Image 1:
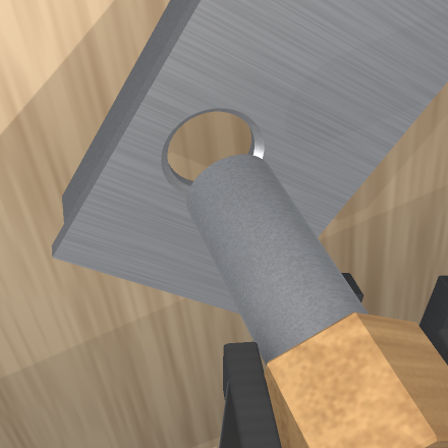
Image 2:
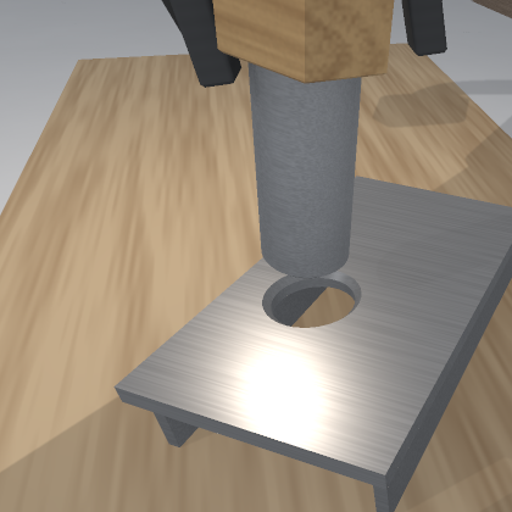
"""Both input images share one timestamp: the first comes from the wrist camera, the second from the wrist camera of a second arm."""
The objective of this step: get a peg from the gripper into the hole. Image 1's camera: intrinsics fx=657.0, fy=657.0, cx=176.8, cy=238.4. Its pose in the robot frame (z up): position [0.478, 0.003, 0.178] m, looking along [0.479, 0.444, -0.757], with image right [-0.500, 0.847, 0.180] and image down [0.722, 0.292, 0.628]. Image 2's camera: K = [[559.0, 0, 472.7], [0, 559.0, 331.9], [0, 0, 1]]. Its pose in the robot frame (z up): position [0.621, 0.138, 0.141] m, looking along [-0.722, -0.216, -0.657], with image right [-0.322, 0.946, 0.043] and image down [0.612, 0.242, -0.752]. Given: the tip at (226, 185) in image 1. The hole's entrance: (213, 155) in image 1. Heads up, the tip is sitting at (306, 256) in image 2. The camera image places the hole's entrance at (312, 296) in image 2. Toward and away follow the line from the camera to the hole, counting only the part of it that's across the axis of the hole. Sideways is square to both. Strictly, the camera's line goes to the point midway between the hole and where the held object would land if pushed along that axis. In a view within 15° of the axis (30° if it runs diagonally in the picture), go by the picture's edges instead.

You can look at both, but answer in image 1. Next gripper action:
Tilt the peg's tail end 6 degrees left and 9 degrees toward the camera, pivoting on its tip. Then guide it straight in.
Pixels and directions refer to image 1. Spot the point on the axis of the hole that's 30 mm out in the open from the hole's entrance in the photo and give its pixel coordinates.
(248, 240)
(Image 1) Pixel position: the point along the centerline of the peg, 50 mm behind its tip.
(342, 384)
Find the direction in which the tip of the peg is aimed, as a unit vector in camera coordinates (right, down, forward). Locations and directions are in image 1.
[-0.32, -0.69, 0.65]
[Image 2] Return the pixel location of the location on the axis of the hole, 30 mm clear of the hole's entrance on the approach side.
(291, 181)
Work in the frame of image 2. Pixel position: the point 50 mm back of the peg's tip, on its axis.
(306, 24)
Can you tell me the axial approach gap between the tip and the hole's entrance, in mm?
11.6 mm
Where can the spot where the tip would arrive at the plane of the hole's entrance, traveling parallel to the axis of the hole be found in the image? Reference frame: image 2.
(313, 296)
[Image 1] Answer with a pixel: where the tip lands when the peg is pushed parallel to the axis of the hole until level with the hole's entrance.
(213, 155)
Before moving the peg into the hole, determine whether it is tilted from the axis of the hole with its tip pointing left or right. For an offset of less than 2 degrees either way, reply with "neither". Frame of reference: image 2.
left
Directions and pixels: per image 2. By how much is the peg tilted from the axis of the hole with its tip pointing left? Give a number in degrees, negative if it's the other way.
+8
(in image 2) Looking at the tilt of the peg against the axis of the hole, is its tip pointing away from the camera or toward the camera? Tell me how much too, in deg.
away, 8 degrees
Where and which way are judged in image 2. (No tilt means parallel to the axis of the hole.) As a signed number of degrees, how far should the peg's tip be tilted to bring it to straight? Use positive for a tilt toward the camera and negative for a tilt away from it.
+8°
